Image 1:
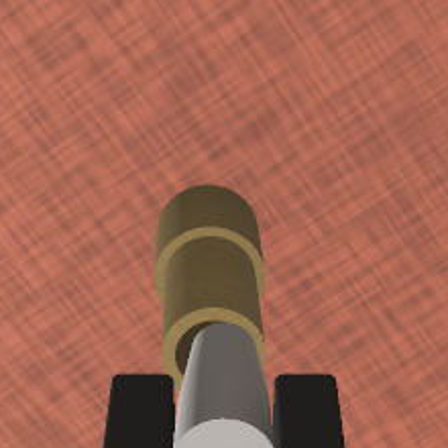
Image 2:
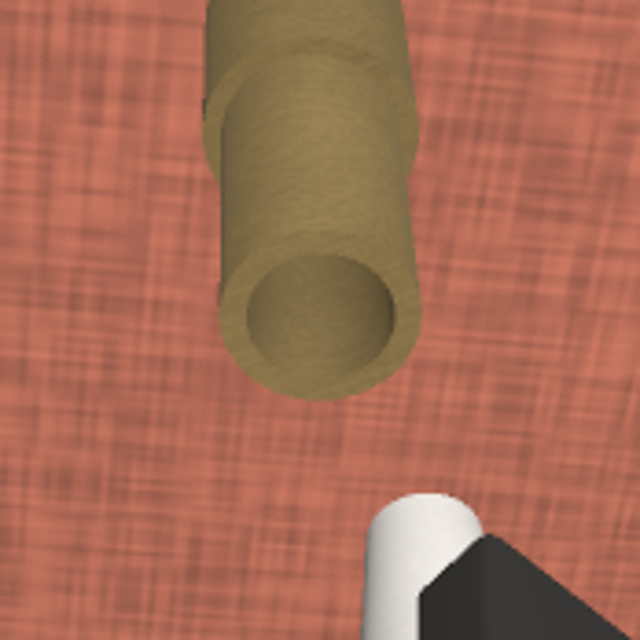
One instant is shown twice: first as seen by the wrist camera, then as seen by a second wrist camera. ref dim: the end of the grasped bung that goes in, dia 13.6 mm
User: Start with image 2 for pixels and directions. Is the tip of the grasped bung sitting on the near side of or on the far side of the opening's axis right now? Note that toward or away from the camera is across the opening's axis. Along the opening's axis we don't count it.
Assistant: far side
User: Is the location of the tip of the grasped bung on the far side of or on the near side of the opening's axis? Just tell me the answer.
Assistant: far side
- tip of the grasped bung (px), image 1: [224, 351]
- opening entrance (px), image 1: [213, 355]
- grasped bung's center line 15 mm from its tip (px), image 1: [224, 395]
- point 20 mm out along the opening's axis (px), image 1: [216, 408]
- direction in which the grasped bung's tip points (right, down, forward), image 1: [0.00, -0.40, 0.92]
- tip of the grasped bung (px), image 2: [424, 541]
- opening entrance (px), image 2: [321, 317]
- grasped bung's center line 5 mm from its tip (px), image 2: [428, 575]
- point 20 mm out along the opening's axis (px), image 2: [327, 440]
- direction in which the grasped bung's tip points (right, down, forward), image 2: [-0.09, -0.57, 0.82]
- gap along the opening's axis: 2.33 cm
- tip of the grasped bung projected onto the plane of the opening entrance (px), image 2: [408, 393]
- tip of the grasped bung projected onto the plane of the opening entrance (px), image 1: [220, 294]
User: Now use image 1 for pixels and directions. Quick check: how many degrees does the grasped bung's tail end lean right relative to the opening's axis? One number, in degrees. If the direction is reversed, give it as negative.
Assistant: -2
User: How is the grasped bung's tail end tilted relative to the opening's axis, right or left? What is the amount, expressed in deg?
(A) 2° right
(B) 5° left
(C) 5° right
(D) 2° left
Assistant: D
